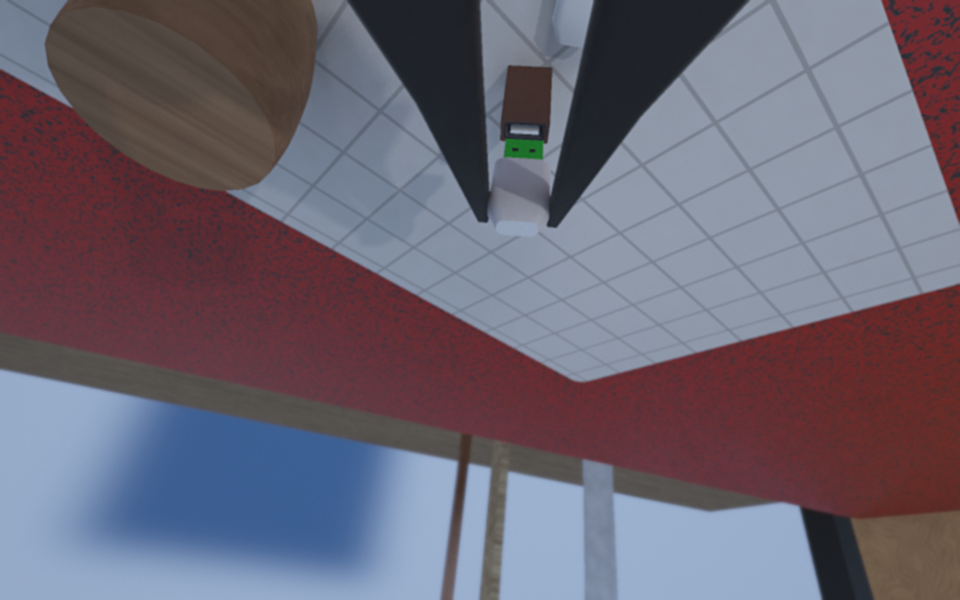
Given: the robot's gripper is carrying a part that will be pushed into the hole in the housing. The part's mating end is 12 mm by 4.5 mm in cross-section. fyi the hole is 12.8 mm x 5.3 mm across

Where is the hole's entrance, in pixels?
[524, 131]
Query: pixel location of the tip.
[524, 145]
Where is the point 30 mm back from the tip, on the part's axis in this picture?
[518, 208]
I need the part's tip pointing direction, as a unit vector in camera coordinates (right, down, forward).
[0.11, -0.79, 0.61]
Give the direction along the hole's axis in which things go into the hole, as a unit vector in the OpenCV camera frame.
[0.11, -0.84, 0.53]
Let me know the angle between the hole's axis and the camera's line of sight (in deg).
38°
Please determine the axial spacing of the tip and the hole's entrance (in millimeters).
13.6 mm
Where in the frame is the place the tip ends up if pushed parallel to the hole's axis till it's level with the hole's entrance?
[526, 118]
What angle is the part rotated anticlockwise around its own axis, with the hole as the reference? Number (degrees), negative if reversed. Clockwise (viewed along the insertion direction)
0
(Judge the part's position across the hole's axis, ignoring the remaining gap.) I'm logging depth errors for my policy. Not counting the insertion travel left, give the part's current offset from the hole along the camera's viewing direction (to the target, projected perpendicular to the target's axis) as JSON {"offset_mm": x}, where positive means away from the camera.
{"offset_mm": -5.2}
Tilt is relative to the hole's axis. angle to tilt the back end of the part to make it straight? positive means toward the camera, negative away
-5°
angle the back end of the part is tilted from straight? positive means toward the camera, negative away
+5°
